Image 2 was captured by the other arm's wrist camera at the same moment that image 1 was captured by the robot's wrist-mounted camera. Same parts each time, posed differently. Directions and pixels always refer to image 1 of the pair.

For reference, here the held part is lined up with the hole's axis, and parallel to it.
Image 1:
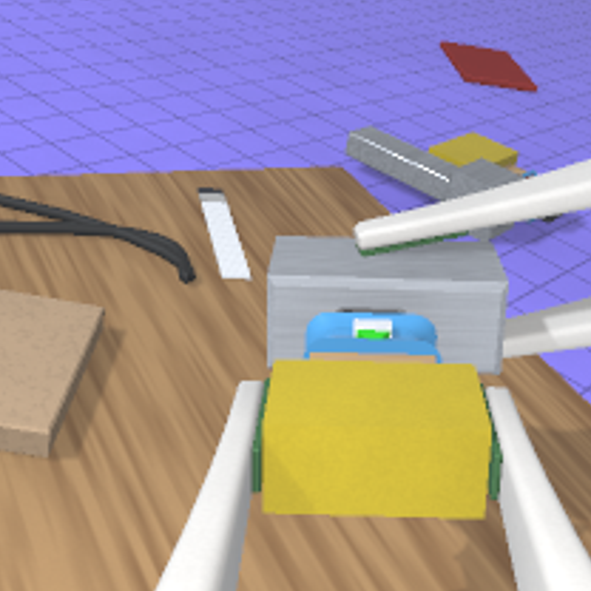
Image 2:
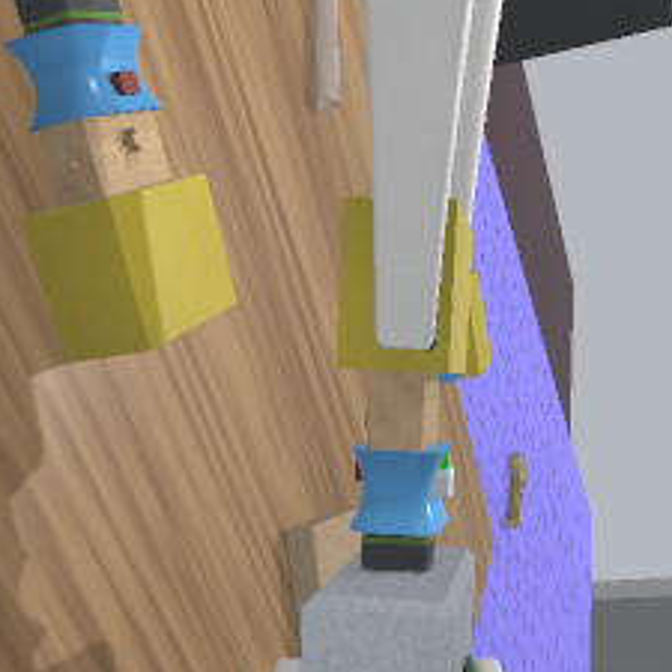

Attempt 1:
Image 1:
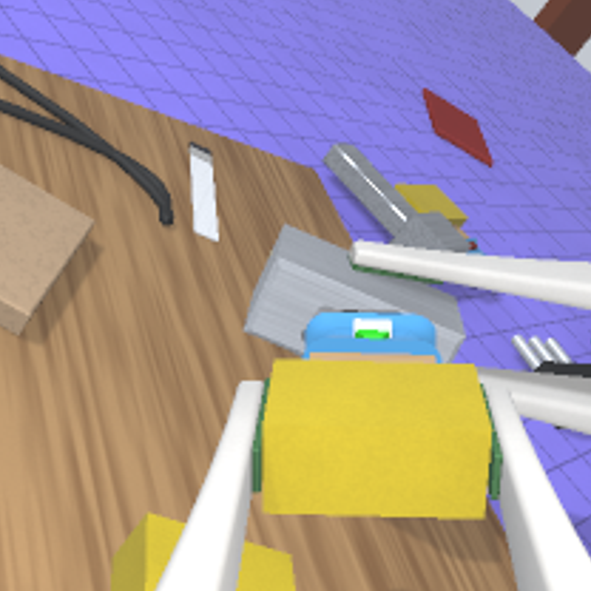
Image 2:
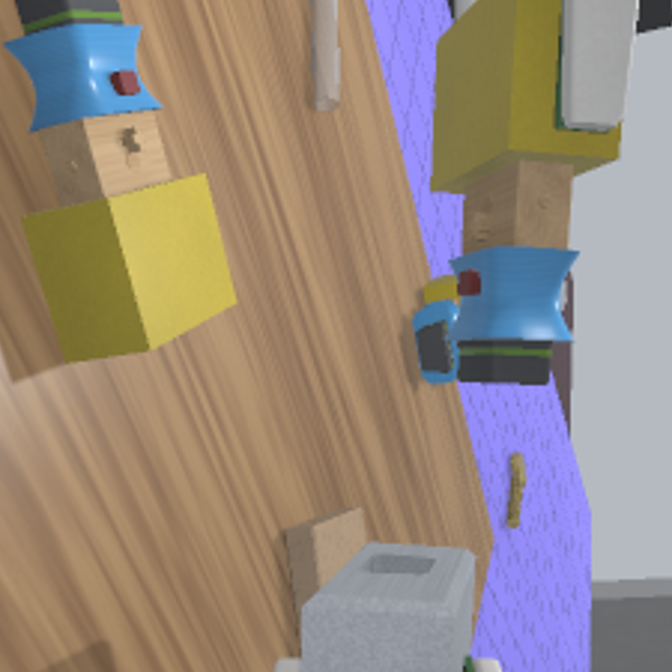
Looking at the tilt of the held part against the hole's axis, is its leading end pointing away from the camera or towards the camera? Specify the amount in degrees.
0°
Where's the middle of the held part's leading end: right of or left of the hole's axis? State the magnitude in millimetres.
6.2 mm right
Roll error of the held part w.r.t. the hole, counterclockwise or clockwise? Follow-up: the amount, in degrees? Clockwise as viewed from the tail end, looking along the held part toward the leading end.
23° counterclockwise
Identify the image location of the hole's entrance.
[340, 334]

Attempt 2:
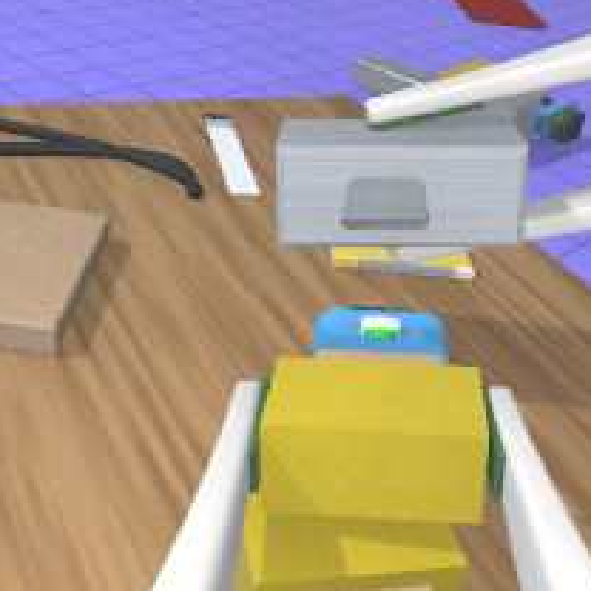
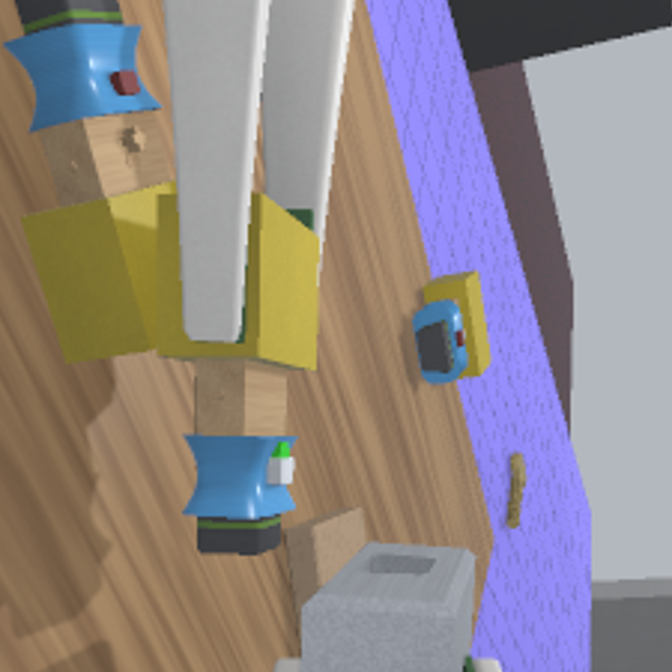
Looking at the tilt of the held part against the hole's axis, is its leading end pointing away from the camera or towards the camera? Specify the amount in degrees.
1° towards
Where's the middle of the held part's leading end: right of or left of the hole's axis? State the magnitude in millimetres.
2.8 mm left
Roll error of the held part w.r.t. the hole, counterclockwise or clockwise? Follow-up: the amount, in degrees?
2° clockwise
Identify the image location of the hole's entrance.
[385, 204]

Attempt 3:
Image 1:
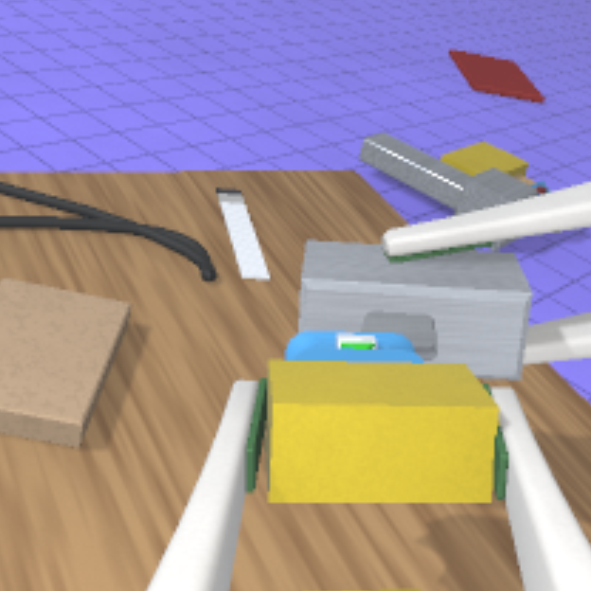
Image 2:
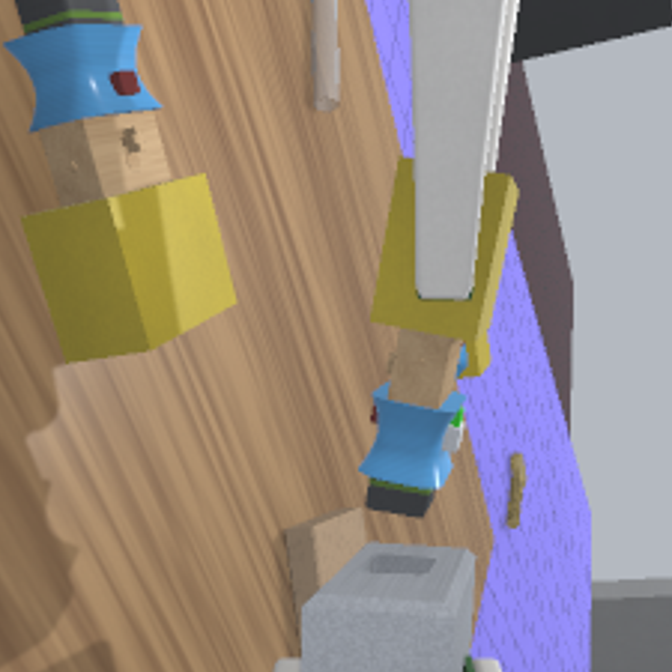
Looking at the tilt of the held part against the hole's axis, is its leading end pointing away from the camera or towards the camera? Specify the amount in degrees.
9° away
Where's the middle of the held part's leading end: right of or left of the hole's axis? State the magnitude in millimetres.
10.6 mm left
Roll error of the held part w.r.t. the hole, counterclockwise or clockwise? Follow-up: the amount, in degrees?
0°
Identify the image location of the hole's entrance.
[398, 336]
